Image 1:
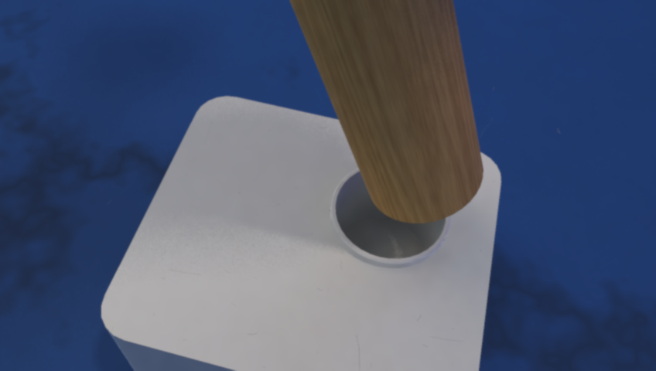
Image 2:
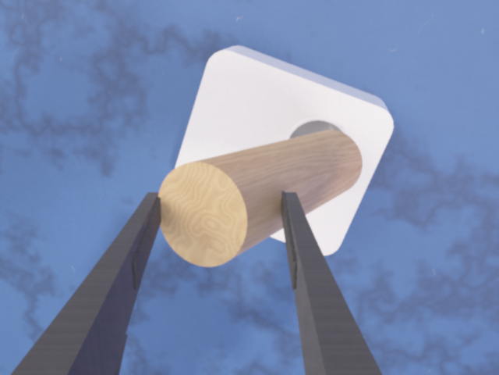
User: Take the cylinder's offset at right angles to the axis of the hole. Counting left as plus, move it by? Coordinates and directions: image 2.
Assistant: 6 mm
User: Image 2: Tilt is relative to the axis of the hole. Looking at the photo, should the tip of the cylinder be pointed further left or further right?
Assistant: It should be pointed further left.
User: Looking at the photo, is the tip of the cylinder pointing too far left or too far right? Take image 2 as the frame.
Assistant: It's pointing too far right.
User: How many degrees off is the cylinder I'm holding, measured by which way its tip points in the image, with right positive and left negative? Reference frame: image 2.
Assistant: 19°
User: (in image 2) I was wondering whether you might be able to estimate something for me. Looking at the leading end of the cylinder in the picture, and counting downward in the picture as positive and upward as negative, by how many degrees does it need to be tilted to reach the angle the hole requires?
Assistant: -7°
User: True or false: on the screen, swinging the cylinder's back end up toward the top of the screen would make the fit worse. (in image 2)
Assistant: True
